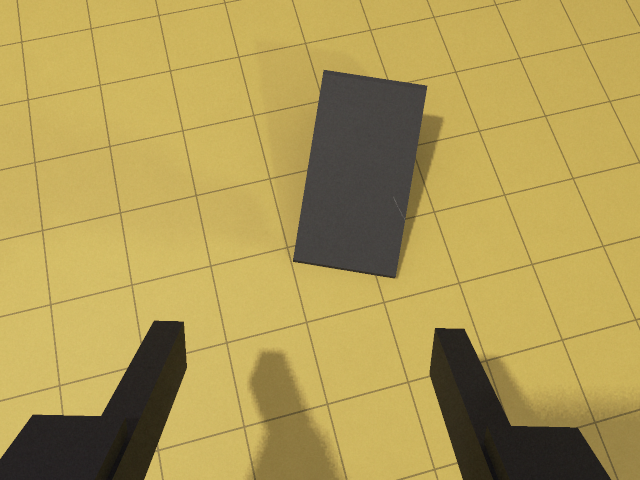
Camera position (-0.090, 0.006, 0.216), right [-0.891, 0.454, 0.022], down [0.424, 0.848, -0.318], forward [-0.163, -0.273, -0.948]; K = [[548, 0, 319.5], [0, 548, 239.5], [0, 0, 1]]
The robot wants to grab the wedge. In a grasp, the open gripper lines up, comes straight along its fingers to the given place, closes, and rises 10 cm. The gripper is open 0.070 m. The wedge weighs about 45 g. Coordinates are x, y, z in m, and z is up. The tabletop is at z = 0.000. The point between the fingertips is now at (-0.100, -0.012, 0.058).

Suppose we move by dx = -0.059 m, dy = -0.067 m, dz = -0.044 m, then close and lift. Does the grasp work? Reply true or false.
true

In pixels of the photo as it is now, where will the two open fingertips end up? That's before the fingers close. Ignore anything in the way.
(278, 146) and (447, 151)

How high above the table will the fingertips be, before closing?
0.014 m

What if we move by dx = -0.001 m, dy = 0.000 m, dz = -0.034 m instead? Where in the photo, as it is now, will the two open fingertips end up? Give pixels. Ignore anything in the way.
(209, 356) and (413, 361)

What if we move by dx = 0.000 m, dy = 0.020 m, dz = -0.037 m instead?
(231, 411) and (438, 416)

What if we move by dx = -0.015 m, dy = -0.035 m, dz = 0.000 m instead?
(186, 219) and (415, 226)

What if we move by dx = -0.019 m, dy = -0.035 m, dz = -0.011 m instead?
(205, 226) and (419, 232)

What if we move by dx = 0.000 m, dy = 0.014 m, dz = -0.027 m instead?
(220, 395) and (436, 400)

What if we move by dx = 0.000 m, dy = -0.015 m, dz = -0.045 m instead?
(195, 323) and (385, 328)

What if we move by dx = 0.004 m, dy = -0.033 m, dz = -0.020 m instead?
(148, 267) and (358, 273)
